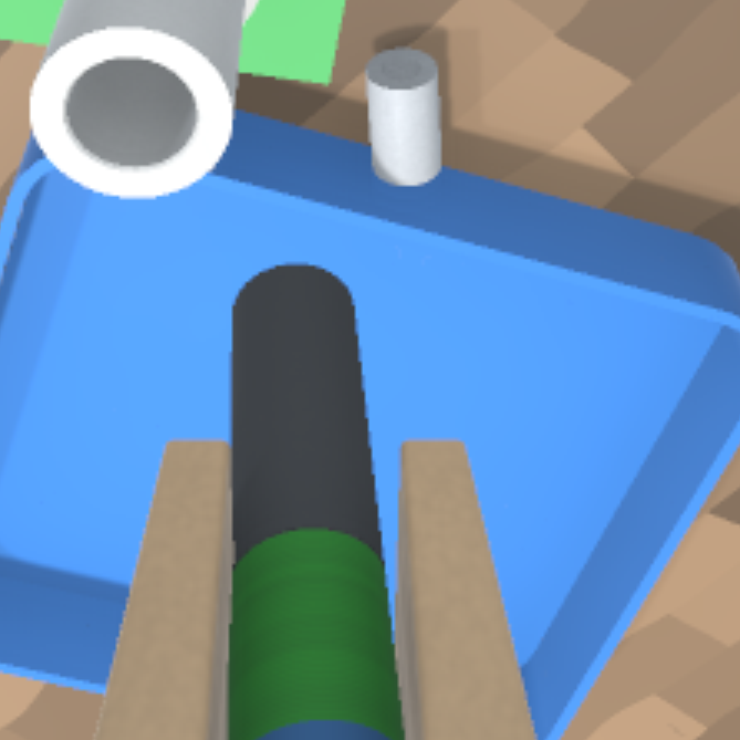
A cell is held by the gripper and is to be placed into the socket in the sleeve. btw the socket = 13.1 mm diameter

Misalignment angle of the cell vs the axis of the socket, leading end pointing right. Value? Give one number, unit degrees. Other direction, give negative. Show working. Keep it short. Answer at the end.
Leading end at [293, 309]
30 mm back along its center line: [312, 669]
If it were straight, that would be at [285, 678]
The difference has a component of 25.4 px right
At about 16.0 px/mm, that's 25.4 / 16.0 = 1.6 mm
Its back end leans asin(1.6 / 30) = 3° that way, so its leading end points left
Answer: -3
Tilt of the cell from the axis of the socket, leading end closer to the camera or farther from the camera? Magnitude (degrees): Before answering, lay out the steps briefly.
If it were straight, the cell would be seen about 44° from end-on
It's seen about 43° from end-on
Its back end leans 44 - 43 = 1° closer to the camera, so its leading end points farther from the camera
Answer: 1 degree farther
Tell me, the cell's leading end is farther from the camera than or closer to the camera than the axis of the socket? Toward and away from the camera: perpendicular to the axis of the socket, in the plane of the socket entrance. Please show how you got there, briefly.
Leading end at [293, 309], socket at [131, 115]
Gap along the axis ≈ 20.6 mm
Pushed straight in, it lands at [296, 155]
Its miss has a component of 21.7 px farther from the camera
Scale that way ≈ 8.24 px/mm
Offset = 21.7 / 8.24 = 2.6 mm
Answer: farther
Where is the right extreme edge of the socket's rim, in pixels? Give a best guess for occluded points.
[196, 122]
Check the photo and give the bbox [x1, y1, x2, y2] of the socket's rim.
[65, 59, 196, 168]
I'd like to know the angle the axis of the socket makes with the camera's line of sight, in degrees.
37
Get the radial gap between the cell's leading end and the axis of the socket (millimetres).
17.2
